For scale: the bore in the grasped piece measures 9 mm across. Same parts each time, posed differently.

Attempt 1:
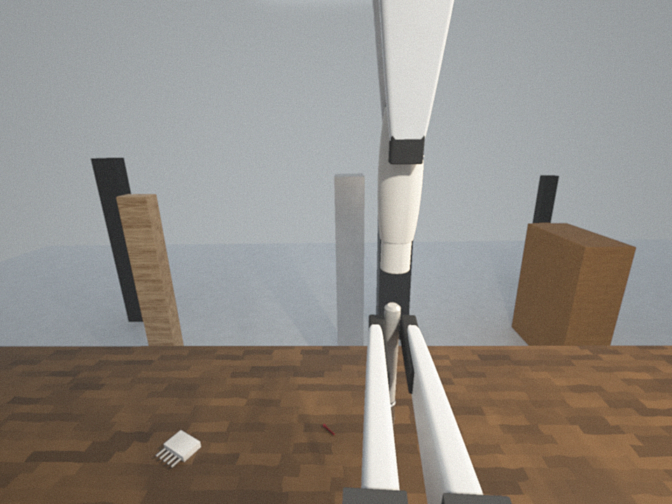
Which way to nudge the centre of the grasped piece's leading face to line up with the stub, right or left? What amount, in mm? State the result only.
0.0 mm
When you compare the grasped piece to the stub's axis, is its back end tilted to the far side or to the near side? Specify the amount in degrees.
0.0 deg
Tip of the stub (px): (392, 305)
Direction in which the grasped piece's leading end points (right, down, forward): [0.01, 0.94, 0.35]

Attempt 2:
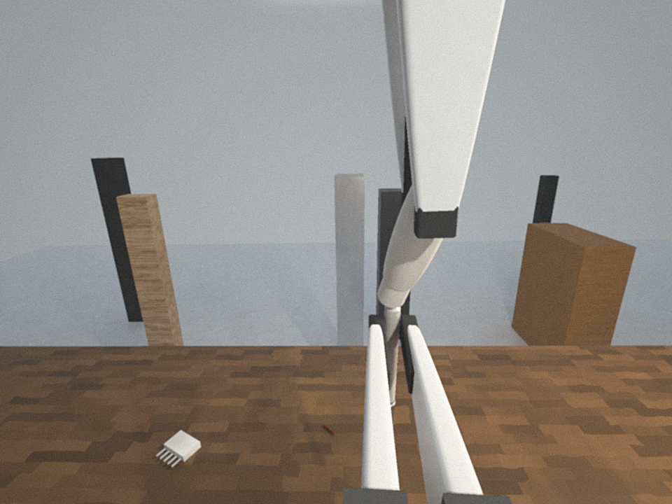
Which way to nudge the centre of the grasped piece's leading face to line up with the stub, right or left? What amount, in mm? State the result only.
1.2 mm right
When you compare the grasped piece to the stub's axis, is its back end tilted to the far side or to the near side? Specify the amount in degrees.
24.6 deg to the near side
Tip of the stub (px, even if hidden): (392, 305)
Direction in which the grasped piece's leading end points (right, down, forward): [-0.13, 0.68, 0.72]

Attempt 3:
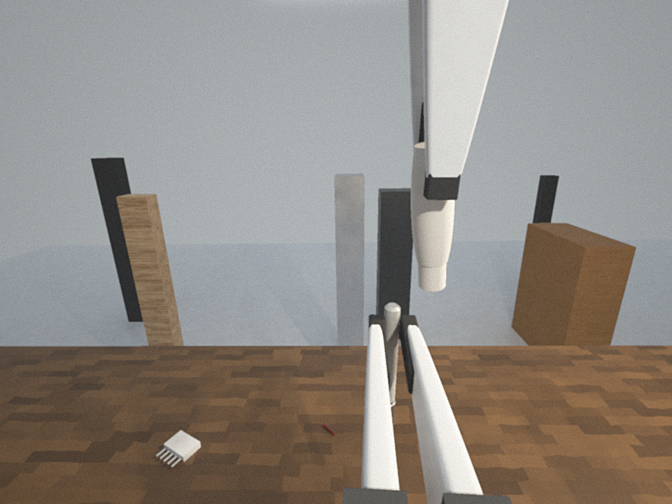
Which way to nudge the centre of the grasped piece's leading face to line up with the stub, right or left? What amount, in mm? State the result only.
19.8 mm left
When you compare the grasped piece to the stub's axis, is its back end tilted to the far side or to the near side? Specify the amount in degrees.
8.5 deg to the near side
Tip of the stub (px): (392, 305)
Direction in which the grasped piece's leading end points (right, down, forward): [0.13, 0.88, 0.46]

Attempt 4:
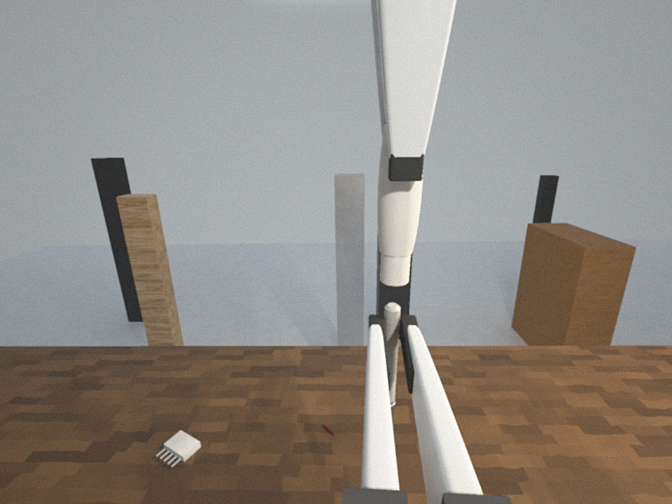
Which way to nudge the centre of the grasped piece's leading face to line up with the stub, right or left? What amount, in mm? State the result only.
0.0 mm
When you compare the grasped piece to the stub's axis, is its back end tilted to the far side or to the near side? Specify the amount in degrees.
0.1 deg to the far side
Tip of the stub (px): (392, 305)
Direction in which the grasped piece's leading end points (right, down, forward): [0.01, 0.94, 0.35]

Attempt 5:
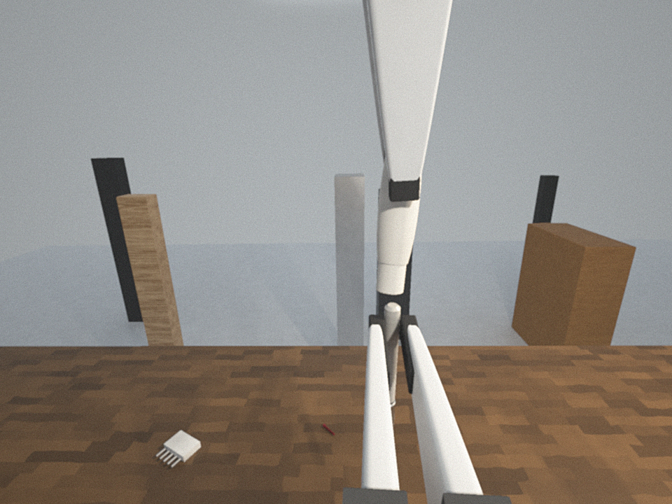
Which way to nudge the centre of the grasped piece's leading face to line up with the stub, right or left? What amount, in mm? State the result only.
2.2 mm right
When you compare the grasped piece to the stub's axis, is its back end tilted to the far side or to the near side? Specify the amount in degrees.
9.6 deg to the far side
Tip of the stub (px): (392, 305)
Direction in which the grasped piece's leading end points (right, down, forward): [-0.07, 0.98, 0.20]

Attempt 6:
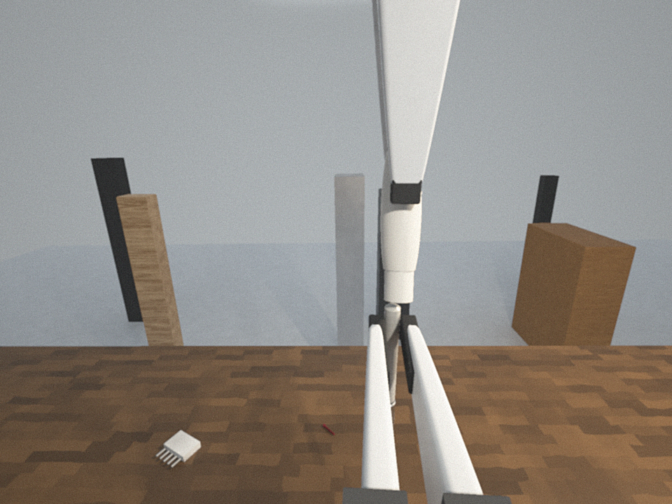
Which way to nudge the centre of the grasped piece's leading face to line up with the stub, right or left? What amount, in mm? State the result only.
2.7 mm left
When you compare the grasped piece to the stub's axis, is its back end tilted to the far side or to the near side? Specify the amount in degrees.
17.4 deg to the far side
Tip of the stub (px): (392, 305)
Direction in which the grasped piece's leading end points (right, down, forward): [-0.02, 1.00, 0.05]

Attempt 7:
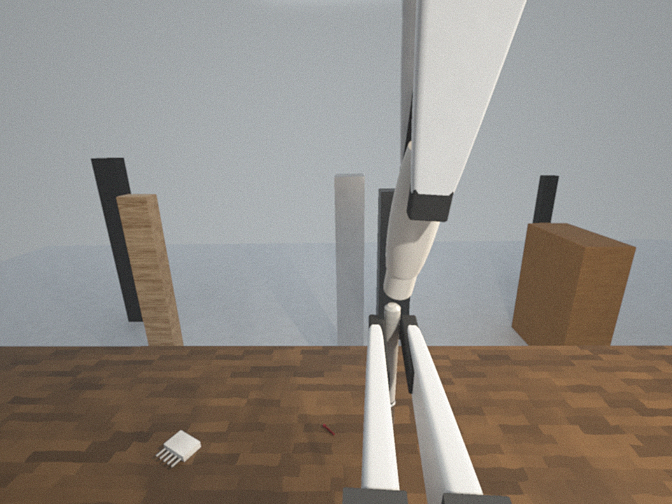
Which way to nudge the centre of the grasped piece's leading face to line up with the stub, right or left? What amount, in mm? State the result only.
2.1 mm left
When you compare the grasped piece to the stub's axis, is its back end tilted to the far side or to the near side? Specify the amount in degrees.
21.4 deg to the near side
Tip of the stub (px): (392, 305)
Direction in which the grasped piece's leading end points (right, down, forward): [-0.03, 0.74, 0.68]

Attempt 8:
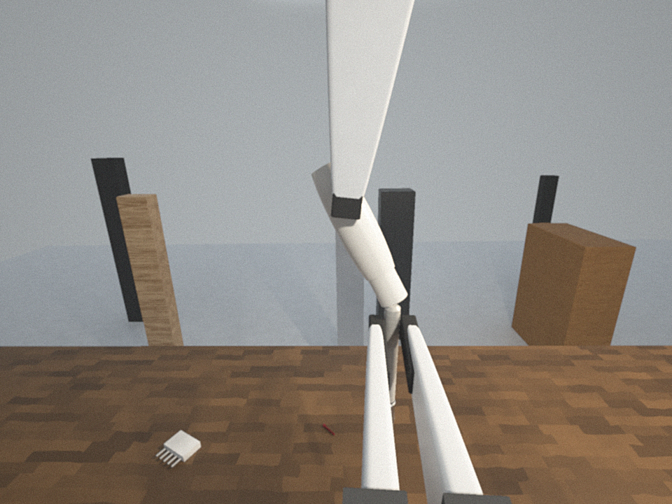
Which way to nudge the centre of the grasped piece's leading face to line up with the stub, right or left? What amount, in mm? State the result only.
0.7 mm left
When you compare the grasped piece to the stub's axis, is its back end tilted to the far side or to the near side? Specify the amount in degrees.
8.7 deg to the far side
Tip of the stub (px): (392, 305)
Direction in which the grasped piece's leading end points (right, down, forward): [0.47, 0.88, 0.09]
